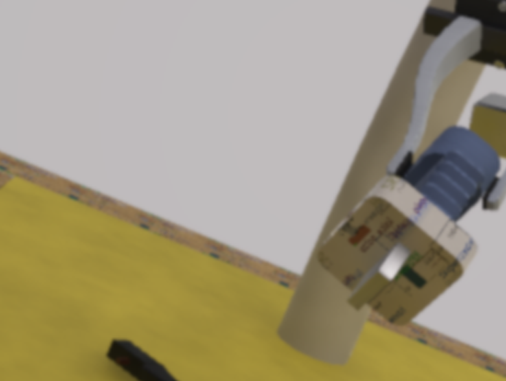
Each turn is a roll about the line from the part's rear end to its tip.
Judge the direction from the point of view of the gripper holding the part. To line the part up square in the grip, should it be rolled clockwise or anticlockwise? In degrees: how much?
Clockwise, 31°
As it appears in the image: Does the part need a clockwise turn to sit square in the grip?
No
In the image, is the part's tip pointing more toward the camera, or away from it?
Toward
